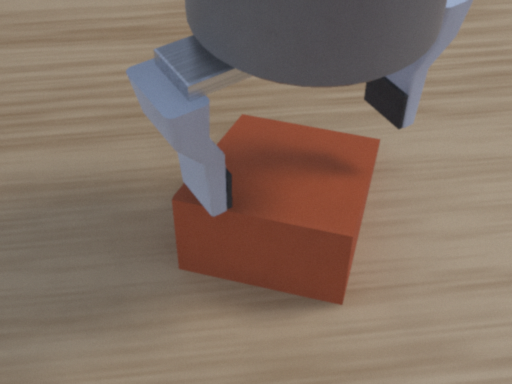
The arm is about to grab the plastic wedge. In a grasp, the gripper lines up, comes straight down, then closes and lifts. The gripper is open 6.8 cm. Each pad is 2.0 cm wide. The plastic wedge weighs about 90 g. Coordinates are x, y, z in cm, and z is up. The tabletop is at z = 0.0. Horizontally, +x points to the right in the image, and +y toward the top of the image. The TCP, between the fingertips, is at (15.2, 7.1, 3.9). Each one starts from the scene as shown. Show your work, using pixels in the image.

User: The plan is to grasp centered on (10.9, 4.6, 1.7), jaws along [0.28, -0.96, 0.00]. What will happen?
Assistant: Open fingertips: (154, 178) and (198, 330)
Their height above the table: 1.7 cm
Way in: clear.
The fingers overlap it by 1.9 cm from their tips.
They only catch its edge, so the first finger pushes it aside.
Answer: A finger catches its edge, and pushes it aside.

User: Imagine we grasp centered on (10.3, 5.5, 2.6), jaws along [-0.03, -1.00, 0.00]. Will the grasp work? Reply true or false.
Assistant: Open fingertips: (141, 291) and (165, 141)
Their height above the table: 2.6 cm
Way in: clear.
The fingers overlap it by 1.0 cm from their tips.
They meet a corner or a slope.
That's too steep for friction to hold.
Answer: false
